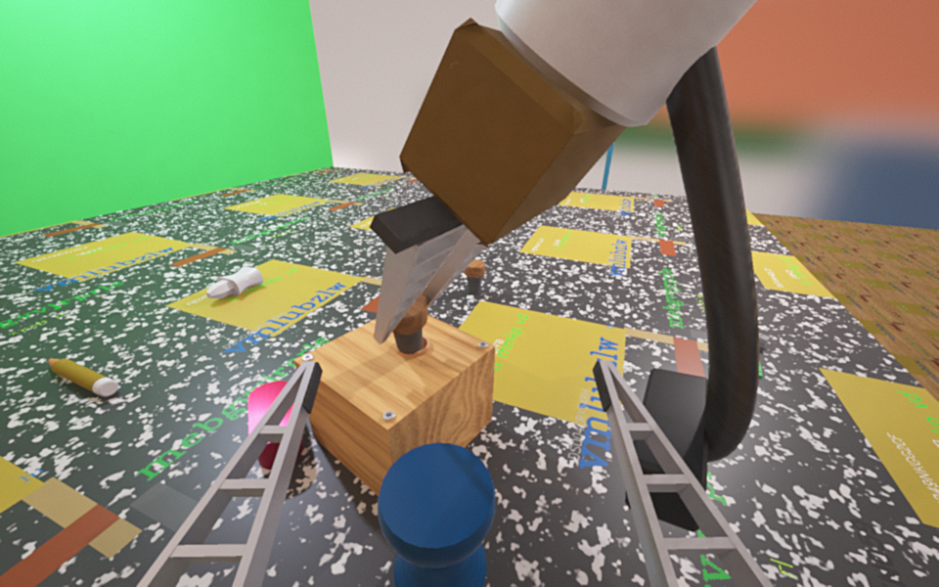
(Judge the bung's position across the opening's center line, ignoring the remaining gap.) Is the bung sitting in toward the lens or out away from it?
in

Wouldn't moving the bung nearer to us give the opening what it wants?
No

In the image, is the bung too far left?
Yes

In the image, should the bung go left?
No

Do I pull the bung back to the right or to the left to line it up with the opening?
right

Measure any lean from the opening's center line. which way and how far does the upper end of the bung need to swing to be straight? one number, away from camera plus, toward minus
+17°

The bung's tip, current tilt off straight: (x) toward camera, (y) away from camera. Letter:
y

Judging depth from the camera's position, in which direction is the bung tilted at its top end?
Toward the camera's position
